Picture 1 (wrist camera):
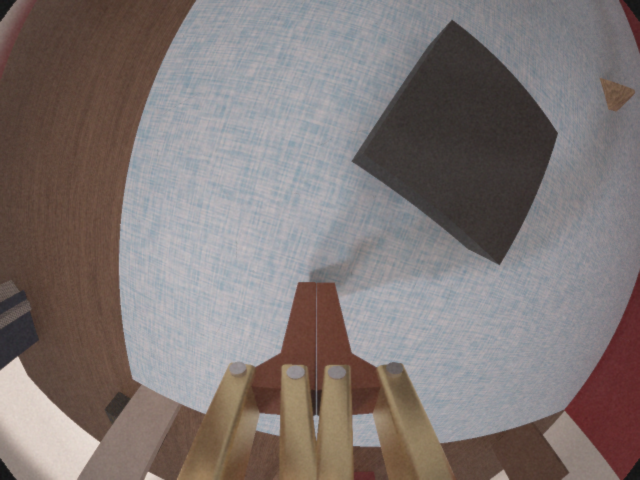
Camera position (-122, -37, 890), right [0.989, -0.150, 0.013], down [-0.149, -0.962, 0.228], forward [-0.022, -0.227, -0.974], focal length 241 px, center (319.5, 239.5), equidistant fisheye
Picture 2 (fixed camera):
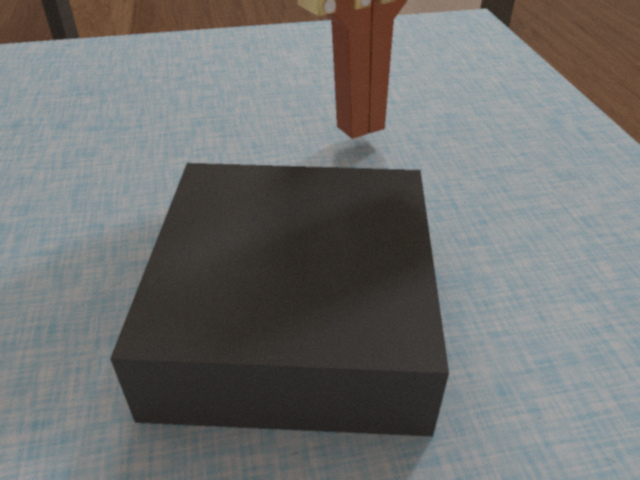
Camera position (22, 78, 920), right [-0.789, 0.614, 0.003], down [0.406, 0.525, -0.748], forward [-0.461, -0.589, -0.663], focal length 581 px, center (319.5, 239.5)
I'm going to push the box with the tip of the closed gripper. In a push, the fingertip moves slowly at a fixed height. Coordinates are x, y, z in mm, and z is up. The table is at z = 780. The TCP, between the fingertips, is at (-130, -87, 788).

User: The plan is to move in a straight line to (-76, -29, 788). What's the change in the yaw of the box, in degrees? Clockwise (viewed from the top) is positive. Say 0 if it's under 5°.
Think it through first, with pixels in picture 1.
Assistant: The push goes from (316, 294) to (414, 154).
In picture 1, it goes mostly up.
The center of mass is at (471, 140). Projected to the push's height, it's at (464, 141).
The push's line passes left of the center of mass.
Pushing up, left of the center of mass, turns it clockwise.
Answer: 12

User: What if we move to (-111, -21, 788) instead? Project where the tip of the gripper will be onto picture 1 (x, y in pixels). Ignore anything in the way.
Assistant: (336, 144)

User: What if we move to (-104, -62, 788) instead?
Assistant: (365, 235)

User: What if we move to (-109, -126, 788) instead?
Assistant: (365, 351)
